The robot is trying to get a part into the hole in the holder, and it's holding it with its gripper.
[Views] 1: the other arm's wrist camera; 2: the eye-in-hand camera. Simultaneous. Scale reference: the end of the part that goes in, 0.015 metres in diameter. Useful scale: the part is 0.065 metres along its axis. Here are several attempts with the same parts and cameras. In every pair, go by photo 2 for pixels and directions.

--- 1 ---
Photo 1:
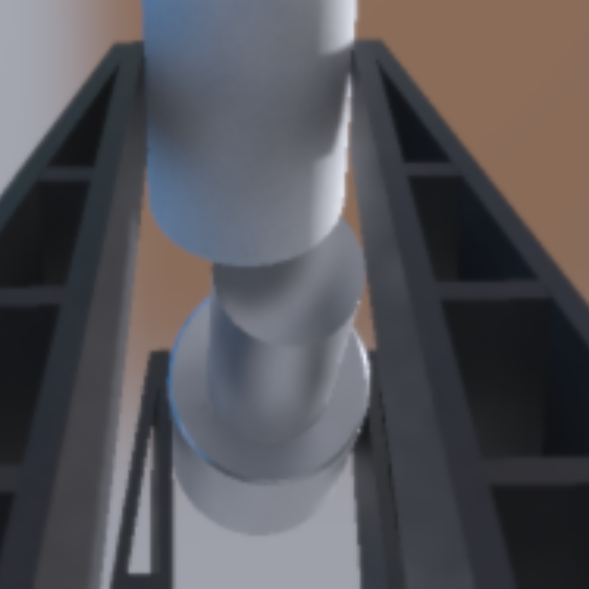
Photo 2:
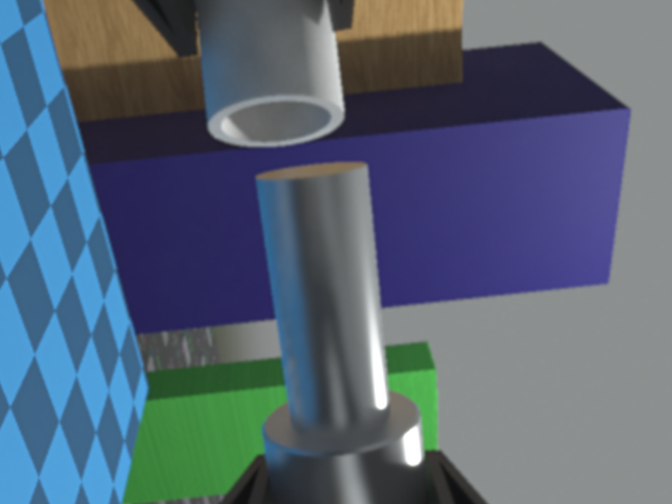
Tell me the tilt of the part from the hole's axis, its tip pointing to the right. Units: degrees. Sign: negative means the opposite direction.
-1
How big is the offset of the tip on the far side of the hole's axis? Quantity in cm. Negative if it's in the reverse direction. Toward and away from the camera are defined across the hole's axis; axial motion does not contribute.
-0.28
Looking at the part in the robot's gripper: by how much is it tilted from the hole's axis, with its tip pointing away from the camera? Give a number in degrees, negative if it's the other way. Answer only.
-23
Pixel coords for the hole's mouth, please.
(276, 122)

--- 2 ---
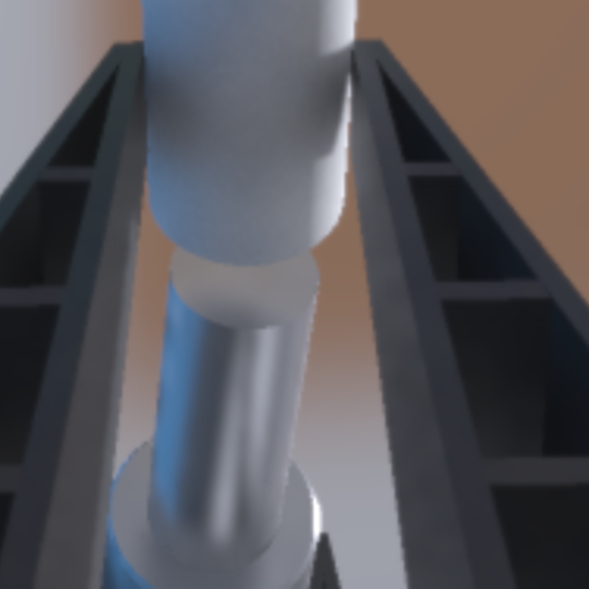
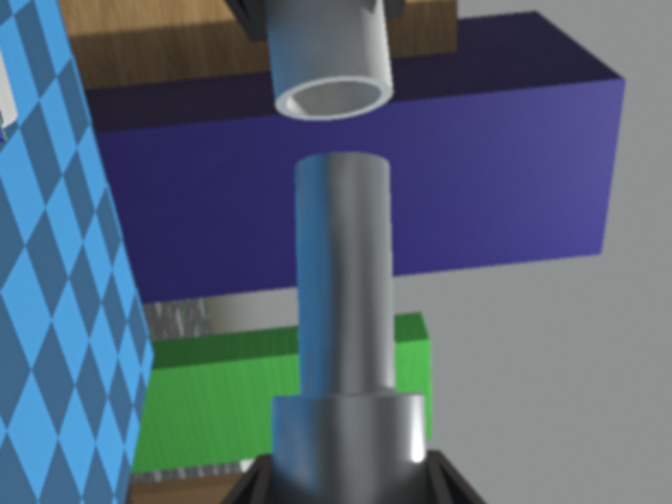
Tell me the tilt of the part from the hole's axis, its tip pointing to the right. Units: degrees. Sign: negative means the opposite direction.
+5
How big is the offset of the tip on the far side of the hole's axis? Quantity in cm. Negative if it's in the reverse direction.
0.00
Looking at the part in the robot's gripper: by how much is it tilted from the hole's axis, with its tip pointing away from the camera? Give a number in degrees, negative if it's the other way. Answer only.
+3
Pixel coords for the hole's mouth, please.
(334, 99)
